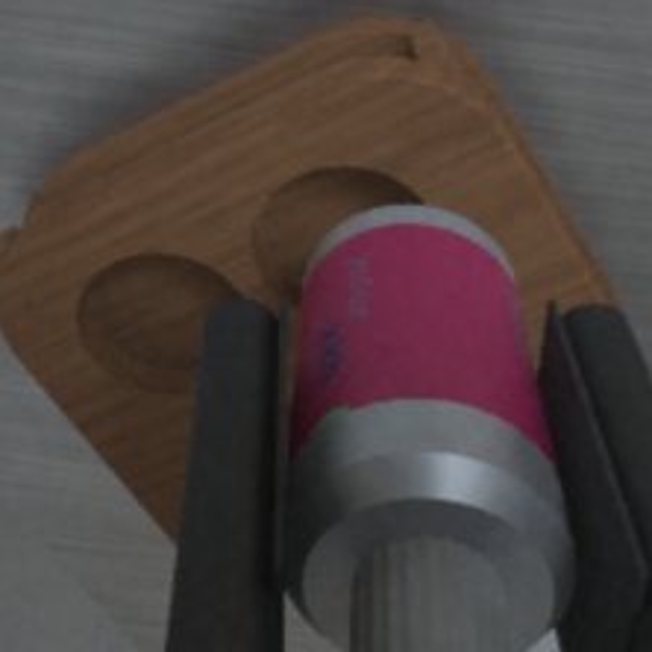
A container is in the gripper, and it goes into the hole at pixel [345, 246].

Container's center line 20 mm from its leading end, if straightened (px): (420, 440)
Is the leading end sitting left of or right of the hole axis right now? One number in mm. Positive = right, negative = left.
+7.0
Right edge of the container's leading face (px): (493, 283)
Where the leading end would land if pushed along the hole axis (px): (400, 197)
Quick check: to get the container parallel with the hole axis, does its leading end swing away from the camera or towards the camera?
Towards
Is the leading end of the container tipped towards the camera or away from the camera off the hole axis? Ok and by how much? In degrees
2° away
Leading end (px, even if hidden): (407, 283)
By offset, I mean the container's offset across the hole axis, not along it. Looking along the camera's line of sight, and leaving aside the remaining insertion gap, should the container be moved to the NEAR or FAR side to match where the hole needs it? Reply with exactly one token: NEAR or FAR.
FAR
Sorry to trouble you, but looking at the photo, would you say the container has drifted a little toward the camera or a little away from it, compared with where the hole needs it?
toward
